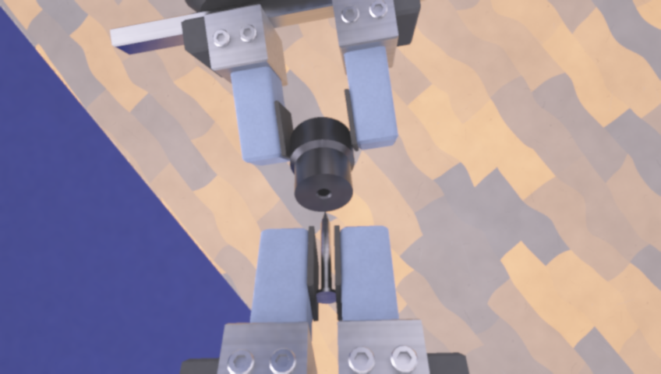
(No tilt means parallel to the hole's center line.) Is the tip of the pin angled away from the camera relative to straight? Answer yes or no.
yes
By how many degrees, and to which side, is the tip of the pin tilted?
2° to the right
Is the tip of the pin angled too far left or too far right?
Too far right
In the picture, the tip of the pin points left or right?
right
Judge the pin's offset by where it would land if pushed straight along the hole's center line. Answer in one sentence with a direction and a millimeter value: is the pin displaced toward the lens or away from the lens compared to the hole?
It is displaced 7.6 mm away from the lens.
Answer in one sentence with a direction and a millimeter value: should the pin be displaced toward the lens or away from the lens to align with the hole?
It should be displaced 7.6 mm toward the lens.
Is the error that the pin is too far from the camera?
Yes
